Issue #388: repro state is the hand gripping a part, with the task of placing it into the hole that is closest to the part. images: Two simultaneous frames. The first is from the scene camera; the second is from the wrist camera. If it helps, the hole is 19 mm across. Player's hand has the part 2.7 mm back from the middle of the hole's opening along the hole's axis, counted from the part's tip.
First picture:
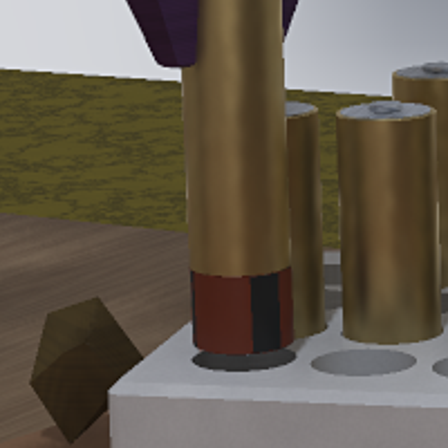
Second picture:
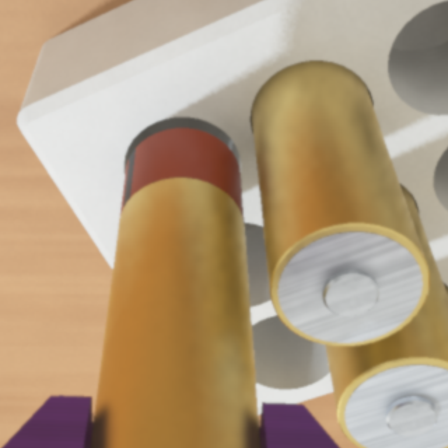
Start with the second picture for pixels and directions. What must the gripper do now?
It's lined up and straight, so push it straight in.
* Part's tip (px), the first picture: (243, 343)
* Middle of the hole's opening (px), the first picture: (244, 358)
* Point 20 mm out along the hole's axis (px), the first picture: (239, 249)
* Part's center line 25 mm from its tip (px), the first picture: (238, 207)
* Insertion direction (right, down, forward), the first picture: [0.04, 0.98, 0.19]
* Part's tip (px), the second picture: (182, 177)
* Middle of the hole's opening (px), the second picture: (182, 168)
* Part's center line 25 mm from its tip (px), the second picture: (180, 276)
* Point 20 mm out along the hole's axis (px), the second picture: (180, 242)
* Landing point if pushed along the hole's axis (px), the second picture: (183, 168)
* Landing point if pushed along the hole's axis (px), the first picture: (244, 357)
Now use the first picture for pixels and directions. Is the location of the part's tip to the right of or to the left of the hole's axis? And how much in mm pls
0.0 mm
